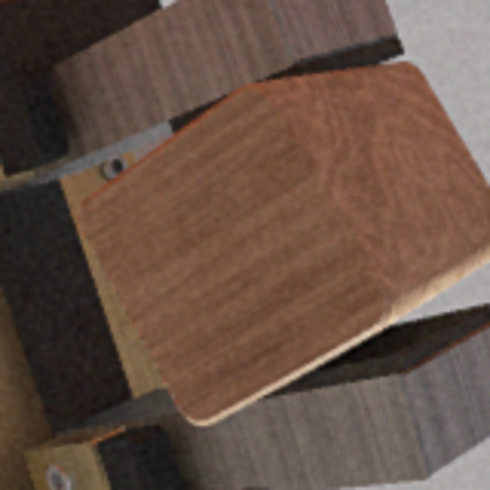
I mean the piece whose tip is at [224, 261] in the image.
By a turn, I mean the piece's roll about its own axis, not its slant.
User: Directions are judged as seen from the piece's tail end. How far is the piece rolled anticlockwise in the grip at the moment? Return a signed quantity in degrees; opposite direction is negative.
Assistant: -13

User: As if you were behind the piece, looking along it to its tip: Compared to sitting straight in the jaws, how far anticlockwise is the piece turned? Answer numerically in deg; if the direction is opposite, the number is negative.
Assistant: -13

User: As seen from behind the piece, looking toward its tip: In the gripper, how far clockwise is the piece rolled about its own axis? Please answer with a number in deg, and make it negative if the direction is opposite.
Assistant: 13

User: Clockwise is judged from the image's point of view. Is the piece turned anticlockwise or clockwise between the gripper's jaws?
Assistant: Anticlockwise
